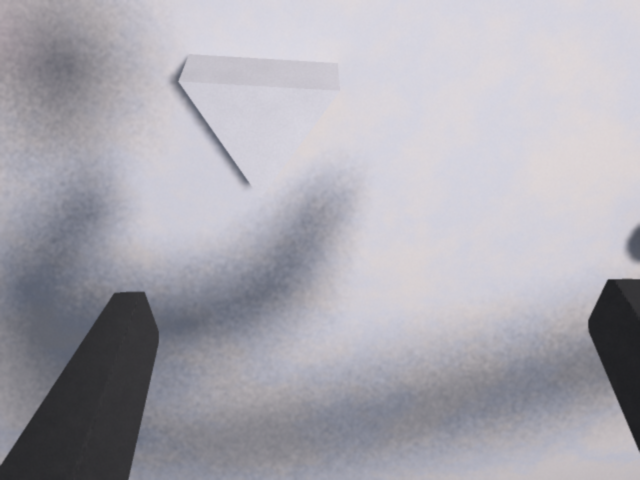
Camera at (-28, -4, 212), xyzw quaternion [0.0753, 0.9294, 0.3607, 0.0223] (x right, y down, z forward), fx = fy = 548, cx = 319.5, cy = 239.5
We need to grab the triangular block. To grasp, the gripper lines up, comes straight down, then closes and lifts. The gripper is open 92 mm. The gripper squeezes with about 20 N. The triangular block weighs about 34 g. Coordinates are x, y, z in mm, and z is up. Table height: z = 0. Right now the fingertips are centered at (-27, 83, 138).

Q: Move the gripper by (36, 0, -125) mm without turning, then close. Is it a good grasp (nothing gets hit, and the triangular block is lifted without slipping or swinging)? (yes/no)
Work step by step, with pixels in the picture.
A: Open fingertips: (130, 69) and (371, 62)
Their height above the table: 13 mm
Way in: clear.
The fingers overlap it by 11 mm from their tips.
Width at the pads: 59 mm
Once gripped, the pads press on it head-on.
Weight: about 34 g
Center of mass: (262, 112), 17 mm horizontally from the middle of where it's gripped
The pads can hold that.
Answer: yes
